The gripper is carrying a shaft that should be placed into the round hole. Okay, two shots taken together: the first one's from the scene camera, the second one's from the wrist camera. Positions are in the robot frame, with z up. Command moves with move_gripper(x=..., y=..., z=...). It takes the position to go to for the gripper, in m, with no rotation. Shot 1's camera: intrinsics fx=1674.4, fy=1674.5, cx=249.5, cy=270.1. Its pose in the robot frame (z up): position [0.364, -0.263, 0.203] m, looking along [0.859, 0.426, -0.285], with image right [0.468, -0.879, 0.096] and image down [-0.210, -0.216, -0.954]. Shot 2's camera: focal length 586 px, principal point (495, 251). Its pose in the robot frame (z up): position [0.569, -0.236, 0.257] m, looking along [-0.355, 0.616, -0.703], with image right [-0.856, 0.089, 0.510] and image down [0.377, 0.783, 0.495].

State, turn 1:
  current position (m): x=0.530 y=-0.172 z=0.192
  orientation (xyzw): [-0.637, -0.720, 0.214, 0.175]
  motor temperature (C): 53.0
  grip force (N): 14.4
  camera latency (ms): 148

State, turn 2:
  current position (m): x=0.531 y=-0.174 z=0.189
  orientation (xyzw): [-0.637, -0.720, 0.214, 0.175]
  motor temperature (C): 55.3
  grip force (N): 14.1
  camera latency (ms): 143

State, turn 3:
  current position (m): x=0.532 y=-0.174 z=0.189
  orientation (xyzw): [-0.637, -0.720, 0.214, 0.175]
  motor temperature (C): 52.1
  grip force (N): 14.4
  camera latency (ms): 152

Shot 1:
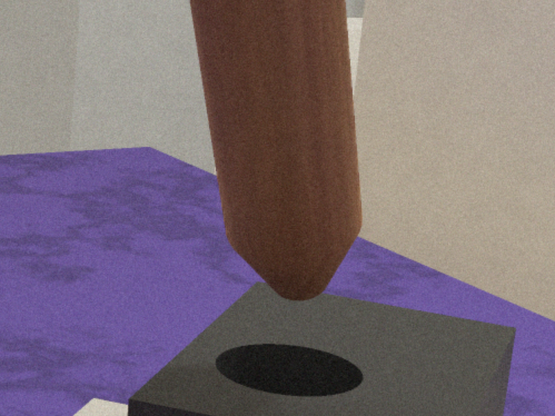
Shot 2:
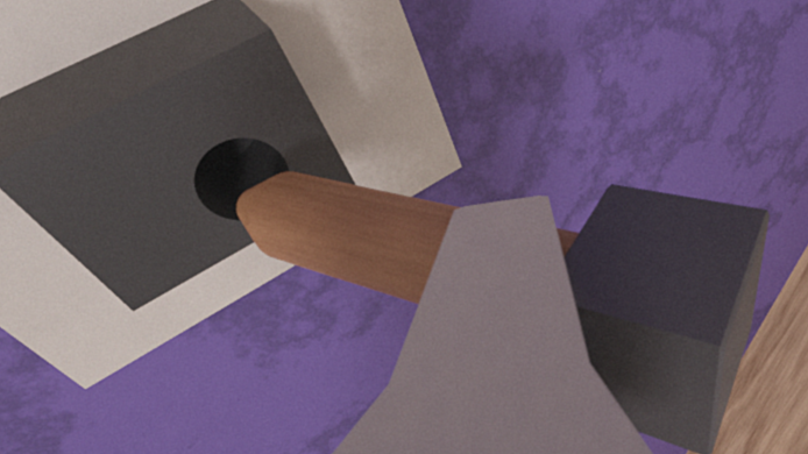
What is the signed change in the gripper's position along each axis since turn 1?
x=0.002 y=-0.002 z=-0.003
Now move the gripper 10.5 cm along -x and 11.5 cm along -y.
move_gripper(x=0.427, y=-0.289, z=0.189)
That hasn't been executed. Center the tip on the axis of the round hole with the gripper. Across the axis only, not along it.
move_gripper(x=0.531, y=-0.174, z=0.189)
